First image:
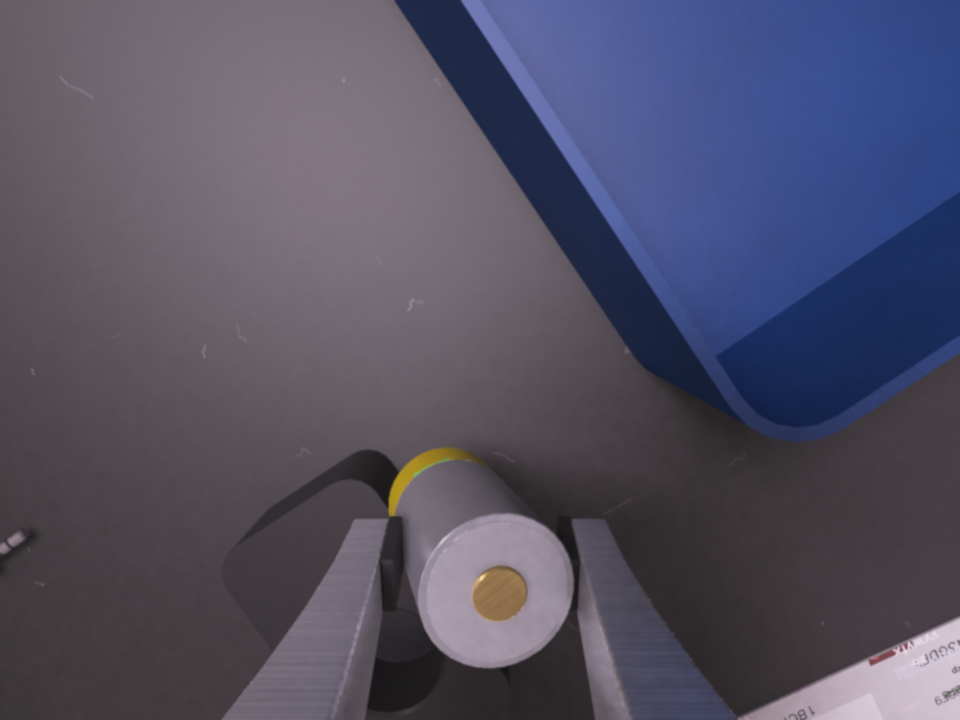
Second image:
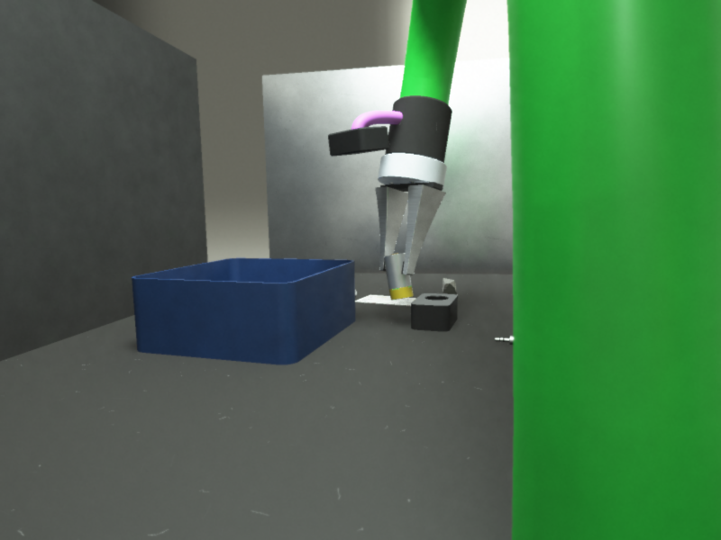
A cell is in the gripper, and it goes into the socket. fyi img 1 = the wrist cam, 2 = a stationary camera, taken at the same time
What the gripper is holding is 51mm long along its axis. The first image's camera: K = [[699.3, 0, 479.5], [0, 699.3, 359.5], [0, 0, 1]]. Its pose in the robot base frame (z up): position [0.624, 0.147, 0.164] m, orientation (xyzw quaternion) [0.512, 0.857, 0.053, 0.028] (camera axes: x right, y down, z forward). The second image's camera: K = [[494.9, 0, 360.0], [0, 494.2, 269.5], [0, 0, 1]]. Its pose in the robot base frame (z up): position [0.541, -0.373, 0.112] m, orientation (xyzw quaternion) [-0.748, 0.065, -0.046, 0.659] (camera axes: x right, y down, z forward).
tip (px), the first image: (444, 502)
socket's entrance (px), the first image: (386, 662)
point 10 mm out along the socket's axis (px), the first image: (380, 686)
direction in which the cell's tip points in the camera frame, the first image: [-0.22, -0.09, 0.97]
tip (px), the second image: (402, 298)
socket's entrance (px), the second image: (436, 297)
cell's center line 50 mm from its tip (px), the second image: (394, 254)
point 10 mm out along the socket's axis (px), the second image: (436, 289)
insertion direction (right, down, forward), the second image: [0.02, 0.99, 0.13]
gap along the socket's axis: 3 mm
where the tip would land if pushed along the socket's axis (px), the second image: (402, 300)
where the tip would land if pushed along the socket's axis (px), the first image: (445, 498)
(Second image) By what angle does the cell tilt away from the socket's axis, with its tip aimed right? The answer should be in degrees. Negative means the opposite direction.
10
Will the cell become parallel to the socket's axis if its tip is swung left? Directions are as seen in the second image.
yes
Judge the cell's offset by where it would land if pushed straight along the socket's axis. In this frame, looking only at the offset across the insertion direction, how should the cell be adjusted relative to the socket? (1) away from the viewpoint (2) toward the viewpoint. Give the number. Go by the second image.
1
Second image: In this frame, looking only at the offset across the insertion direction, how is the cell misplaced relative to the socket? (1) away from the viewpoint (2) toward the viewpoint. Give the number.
2
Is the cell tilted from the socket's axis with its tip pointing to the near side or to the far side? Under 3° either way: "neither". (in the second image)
near side
